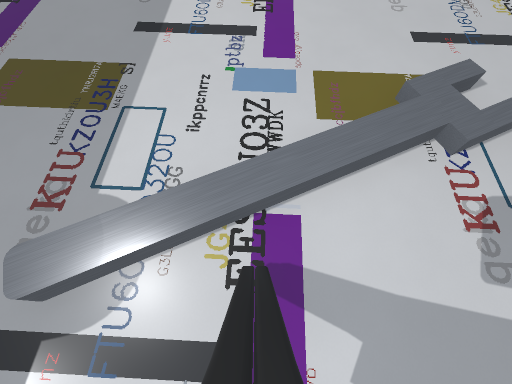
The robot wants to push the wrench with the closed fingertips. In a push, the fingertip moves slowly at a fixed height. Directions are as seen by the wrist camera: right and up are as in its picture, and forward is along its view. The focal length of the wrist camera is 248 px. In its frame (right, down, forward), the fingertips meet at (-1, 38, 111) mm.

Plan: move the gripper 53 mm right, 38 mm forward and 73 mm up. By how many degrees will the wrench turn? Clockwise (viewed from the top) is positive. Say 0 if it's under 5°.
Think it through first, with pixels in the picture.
The push goes from (254, 275) to (342, 132).
In the picture, it goes mostly up.
The center of mass is at (323, 157).
The push's line passes through the center of mass.
Pushing up, through the center of mass, slides it with almost no turn.
Answer: 0
